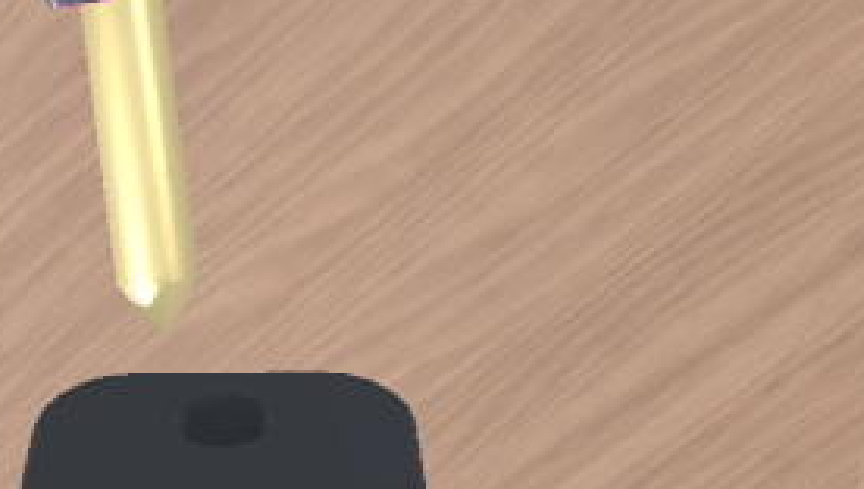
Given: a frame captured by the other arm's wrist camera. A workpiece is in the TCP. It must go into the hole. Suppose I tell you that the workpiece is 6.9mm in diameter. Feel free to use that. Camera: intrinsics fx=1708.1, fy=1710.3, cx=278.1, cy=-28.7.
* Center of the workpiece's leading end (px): [164, 327]
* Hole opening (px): [223, 420]
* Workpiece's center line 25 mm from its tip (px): [124, 28]
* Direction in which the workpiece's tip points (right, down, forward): [0.13, 0.99, -0.01]
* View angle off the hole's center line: 57°
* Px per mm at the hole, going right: 11.8
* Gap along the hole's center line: 9 mm
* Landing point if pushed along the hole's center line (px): [167, 419]

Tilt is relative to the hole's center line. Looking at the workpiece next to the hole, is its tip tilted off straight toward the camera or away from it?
Its tip is tilted off toward the camera.
